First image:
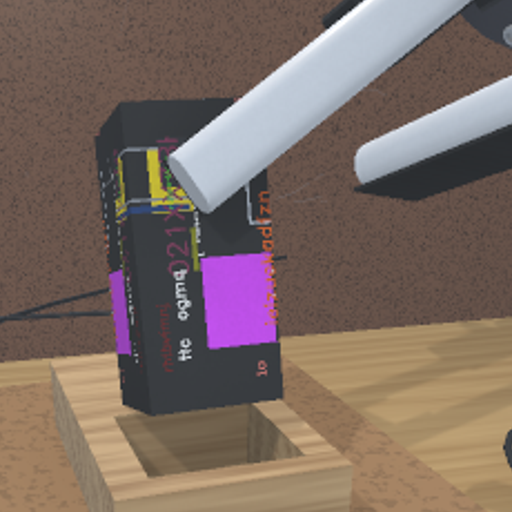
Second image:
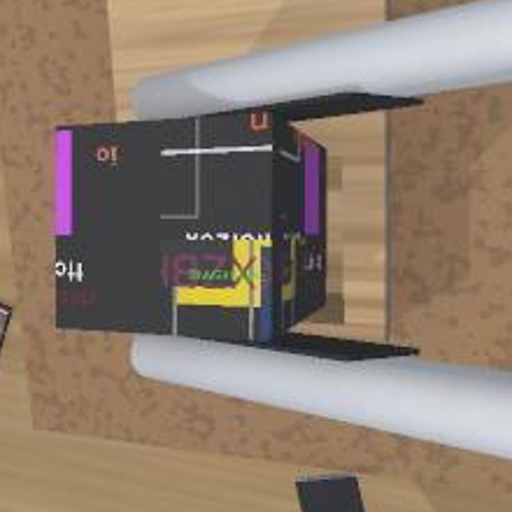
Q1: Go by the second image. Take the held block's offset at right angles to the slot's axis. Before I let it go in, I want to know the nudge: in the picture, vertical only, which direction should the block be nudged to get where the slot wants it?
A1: Down
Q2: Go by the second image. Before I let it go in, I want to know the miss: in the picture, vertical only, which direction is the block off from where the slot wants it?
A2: Up
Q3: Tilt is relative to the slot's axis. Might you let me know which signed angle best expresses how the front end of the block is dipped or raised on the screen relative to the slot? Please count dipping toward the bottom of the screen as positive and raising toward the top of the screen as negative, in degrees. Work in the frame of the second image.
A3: +16.1°
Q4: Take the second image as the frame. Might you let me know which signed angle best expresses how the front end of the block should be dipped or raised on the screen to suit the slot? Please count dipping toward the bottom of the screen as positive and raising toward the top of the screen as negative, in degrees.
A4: -16.1°
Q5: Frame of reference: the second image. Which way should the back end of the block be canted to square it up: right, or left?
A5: It should be canted right.
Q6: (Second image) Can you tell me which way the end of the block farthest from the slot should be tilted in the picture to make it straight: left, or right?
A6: Right
